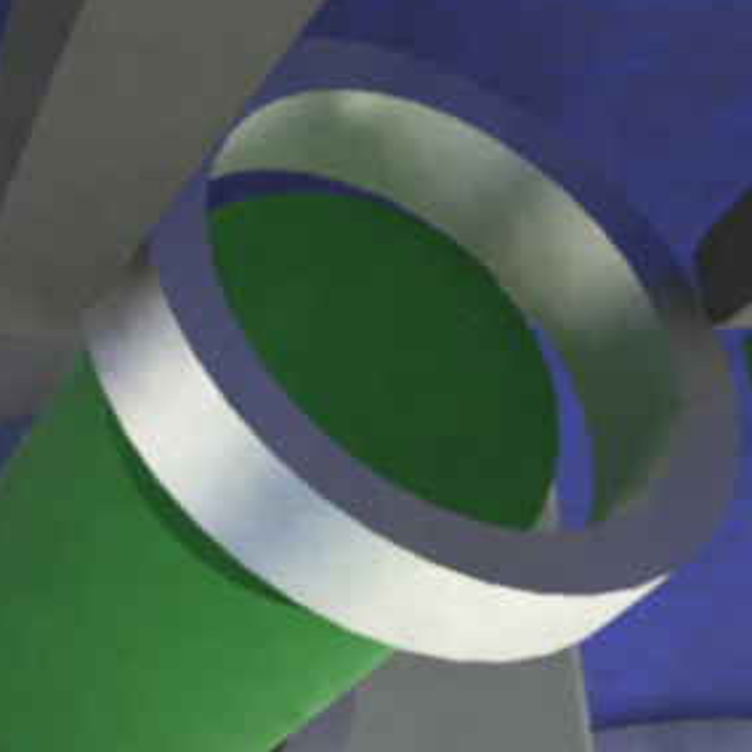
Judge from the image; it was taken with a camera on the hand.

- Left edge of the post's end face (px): (103, 395)
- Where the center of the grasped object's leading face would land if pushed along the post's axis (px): (327, 417)
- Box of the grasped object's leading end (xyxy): [74, 118, 651, 664]

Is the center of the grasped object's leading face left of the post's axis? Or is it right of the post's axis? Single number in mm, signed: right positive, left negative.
0

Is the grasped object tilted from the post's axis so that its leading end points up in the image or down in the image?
Down
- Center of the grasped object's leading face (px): (366, 376)
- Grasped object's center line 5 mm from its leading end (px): (433, 312)

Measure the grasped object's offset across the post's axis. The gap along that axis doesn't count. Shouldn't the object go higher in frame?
Yes

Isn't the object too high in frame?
No

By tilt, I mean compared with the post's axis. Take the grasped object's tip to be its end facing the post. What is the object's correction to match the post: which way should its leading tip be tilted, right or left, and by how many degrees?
Right, 16 degrees
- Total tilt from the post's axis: 20°
